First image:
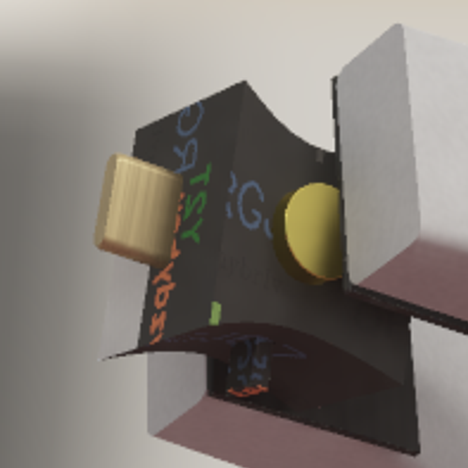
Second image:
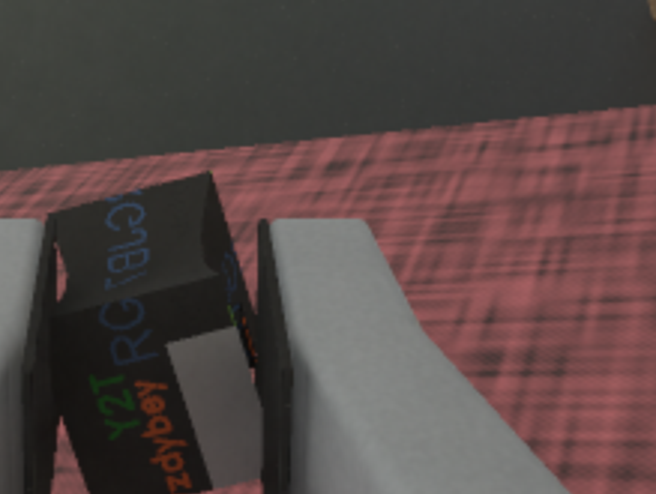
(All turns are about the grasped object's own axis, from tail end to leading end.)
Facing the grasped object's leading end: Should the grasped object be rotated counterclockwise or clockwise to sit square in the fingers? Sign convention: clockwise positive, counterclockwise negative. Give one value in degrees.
-16

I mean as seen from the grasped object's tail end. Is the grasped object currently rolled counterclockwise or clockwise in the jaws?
Counterclockwise

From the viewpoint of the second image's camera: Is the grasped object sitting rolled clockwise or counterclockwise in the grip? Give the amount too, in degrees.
16 degrees counterclockwise

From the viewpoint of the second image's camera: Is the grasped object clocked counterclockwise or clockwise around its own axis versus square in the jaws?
Counterclockwise
